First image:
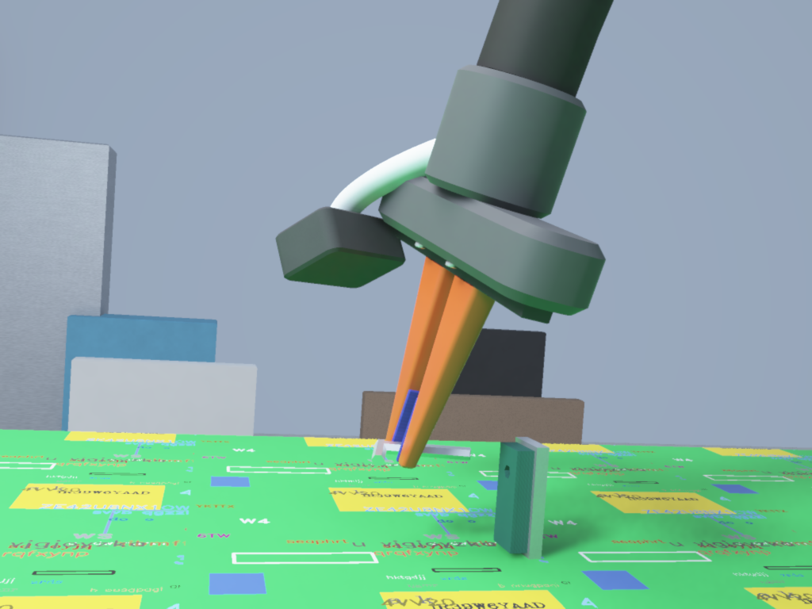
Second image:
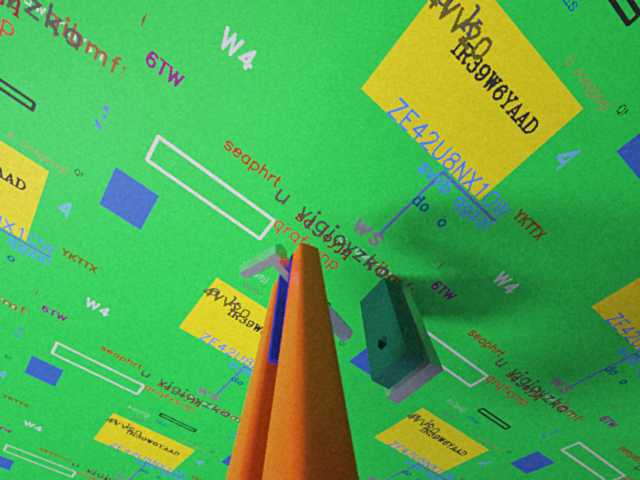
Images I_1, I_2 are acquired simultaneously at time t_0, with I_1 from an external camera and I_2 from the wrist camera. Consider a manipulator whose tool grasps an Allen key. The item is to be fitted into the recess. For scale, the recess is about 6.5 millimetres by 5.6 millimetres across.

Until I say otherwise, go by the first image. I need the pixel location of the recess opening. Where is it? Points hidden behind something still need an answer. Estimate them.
(507, 471)
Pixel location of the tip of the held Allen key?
(470, 453)
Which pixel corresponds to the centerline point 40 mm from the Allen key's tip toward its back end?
(381, 447)
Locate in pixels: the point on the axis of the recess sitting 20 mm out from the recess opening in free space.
(465, 471)
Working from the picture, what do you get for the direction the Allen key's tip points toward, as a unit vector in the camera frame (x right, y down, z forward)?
[1.00, 0.07, -0.04]
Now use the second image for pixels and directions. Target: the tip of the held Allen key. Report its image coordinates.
(347, 335)
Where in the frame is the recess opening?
(382, 342)
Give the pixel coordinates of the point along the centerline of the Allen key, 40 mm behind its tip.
(275, 255)
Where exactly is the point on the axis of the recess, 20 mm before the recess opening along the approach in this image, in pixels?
(341, 318)
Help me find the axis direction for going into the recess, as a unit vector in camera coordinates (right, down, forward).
[0.83, 0.52, 0.20]
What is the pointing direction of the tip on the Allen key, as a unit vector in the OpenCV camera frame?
[0.60, 0.73, 0.32]
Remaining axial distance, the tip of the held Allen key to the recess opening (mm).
18 mm
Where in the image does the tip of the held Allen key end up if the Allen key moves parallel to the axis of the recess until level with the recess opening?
(386, 357)
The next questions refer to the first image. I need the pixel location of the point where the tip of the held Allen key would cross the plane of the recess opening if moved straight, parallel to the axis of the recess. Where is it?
(508, 454)
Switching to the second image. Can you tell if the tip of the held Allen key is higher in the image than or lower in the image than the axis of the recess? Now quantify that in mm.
Lower, 4 mm
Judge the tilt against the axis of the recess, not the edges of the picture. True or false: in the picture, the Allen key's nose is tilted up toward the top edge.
False
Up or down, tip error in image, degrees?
Down 15.6°
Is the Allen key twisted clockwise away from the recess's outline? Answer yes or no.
Yes
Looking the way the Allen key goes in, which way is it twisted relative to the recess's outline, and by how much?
Clockwise, 12.7°
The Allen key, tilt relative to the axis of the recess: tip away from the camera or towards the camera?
Away
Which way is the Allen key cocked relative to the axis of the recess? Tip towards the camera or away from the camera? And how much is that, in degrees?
Away, 11.8°
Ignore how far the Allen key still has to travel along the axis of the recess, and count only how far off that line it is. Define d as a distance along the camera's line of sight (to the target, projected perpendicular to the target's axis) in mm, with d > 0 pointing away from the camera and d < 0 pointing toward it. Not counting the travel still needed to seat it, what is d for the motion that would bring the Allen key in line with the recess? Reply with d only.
7
